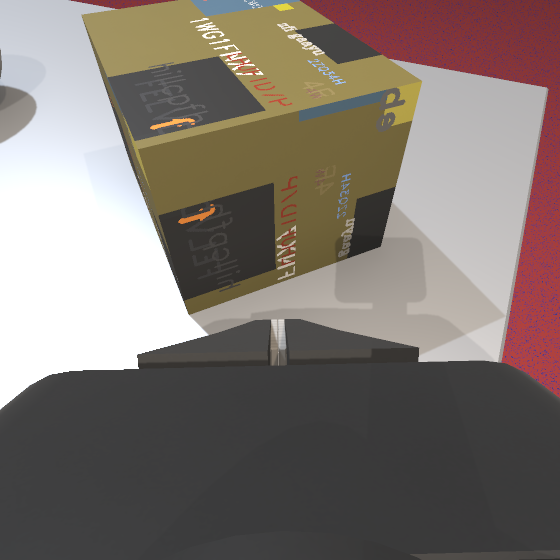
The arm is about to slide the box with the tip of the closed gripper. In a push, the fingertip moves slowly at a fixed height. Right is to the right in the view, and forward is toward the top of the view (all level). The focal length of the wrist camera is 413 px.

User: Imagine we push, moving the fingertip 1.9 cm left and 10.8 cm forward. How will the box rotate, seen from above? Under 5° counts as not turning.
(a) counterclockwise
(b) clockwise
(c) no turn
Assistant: c

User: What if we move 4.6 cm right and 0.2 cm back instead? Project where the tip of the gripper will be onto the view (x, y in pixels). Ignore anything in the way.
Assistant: [399, 344]

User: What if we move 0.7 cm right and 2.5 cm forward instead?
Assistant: [295, 290]

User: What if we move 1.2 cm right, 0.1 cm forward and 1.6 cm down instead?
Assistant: [308, 359]
